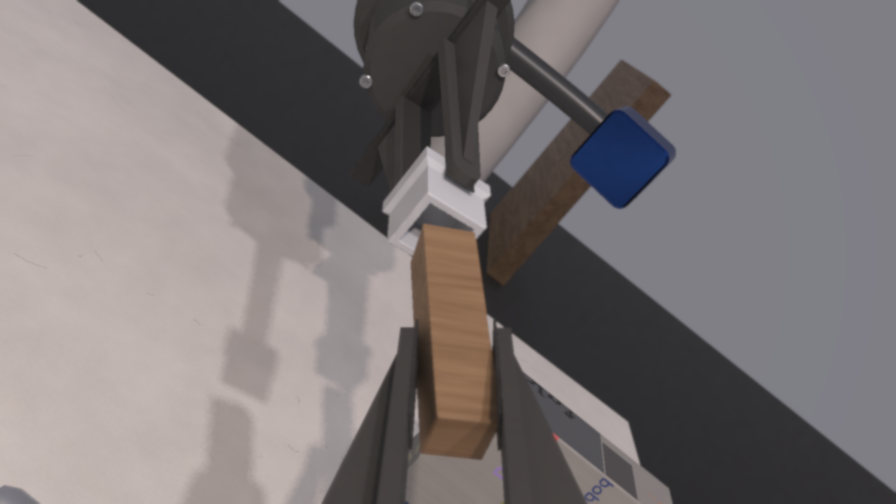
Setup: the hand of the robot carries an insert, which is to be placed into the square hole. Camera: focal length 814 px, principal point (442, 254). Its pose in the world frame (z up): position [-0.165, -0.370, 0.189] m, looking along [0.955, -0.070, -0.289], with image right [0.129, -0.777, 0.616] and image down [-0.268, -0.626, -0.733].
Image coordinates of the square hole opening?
(436, 235)
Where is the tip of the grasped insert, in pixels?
(442, 246)
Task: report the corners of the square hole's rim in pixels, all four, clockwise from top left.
(430, 203), (474, 230), (442, 266), (399, 240)
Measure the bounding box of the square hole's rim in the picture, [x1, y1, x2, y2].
[399, 203, 474, 266]
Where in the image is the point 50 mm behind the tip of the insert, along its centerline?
(457, 410)
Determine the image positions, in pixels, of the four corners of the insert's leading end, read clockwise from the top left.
(424, 224), (472, 232), (458, 267), (412, 260)
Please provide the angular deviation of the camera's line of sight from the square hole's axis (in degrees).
33 degrees
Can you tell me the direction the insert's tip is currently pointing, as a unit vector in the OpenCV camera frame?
[-0.06, -0.67, 0.74]
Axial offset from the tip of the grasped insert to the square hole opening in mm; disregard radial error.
16 mm
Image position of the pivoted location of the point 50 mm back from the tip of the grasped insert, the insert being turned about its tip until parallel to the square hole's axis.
(445, 388)
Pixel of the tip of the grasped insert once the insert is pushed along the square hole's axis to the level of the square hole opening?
(441, 211)
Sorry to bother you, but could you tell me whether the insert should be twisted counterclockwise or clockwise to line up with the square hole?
Clockwise
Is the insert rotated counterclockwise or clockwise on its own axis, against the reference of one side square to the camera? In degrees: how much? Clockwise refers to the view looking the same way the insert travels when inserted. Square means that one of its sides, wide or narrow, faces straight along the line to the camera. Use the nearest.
Clockwise, 19 degrees
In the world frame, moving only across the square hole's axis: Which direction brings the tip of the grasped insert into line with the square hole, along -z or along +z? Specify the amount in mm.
-z, 7 mm
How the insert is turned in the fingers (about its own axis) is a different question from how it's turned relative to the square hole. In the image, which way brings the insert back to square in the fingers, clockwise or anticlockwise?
anticlockwise
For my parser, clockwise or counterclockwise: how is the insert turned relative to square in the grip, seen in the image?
clockwise
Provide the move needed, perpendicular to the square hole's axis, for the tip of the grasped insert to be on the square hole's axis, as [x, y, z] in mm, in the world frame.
[2.2, -3.2, -6.5]
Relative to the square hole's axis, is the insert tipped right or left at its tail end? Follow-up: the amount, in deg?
Right, 3 degrees
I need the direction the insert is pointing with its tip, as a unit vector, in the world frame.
[0.88, 0.42, 0.24]
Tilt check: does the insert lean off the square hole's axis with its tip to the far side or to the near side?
Near side
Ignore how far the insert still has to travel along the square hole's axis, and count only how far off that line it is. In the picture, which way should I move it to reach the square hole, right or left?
left
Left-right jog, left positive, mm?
1 mm
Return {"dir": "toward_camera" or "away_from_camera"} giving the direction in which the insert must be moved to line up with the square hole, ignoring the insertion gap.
{"dir": "away_from_camera"}
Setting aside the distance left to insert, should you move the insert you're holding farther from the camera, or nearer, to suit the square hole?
Farther
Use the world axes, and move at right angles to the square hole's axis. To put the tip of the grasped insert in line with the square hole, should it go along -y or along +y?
-y
